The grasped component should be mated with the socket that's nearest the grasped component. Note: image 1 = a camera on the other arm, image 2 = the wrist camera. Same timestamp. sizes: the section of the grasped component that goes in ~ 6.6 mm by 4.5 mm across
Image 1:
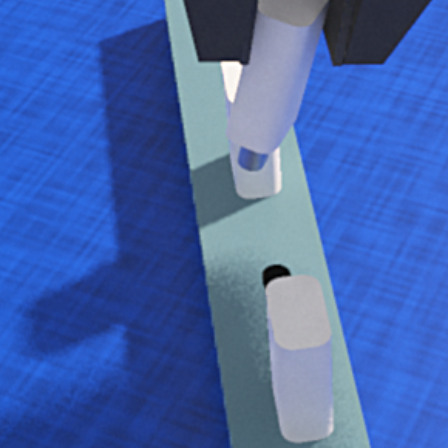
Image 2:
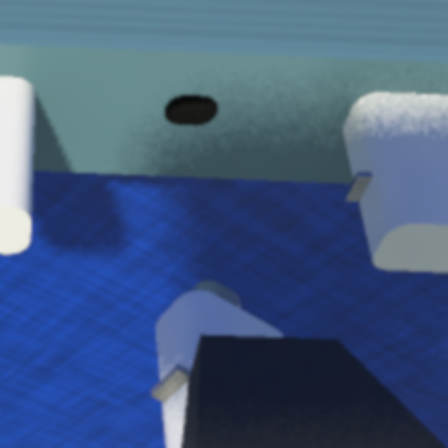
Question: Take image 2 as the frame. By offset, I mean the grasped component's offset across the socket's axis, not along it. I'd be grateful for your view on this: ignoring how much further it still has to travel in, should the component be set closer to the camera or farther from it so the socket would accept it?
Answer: closer
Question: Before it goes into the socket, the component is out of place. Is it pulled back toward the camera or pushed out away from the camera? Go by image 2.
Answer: Pushed out
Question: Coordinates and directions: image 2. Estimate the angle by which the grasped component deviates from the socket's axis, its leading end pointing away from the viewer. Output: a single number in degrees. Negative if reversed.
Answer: 16
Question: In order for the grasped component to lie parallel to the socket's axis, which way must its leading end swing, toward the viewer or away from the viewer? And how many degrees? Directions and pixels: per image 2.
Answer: Toward, 16°
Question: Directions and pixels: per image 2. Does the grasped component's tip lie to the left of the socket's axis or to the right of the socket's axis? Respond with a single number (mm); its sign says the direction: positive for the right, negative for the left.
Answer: 0.4
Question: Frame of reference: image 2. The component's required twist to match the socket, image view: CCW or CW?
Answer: CCW
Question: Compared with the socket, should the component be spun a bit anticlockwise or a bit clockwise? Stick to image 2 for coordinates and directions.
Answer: anticlockwise
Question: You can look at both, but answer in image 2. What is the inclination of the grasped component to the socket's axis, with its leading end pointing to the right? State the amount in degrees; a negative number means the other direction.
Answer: -2
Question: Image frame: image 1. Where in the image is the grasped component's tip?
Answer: [252, 160]
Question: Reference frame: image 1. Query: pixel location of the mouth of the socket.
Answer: [277, 278]
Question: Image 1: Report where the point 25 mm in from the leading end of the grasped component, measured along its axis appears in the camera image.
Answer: [286, 32]
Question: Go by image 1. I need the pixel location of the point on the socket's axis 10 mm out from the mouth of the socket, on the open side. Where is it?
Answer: [274, 240]
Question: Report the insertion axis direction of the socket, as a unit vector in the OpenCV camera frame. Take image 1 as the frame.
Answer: [0.06, 0.68, 0.73]
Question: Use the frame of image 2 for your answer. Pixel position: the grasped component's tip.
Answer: [213, 298]
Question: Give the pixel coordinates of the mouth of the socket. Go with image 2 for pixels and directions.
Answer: [191, 110]
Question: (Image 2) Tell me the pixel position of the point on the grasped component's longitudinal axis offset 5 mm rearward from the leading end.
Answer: [217, 323]
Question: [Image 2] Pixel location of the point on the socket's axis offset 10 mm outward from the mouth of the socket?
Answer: [196, 161]
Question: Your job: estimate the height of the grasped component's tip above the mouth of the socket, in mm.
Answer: 30.5 mm
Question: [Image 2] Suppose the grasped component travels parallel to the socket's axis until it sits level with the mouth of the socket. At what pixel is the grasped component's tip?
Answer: [195, 127]
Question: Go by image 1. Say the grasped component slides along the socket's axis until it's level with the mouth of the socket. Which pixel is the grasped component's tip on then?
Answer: [262, 285]
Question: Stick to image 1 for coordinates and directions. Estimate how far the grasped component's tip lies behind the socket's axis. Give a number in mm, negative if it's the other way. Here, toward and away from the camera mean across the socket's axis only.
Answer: -1.5
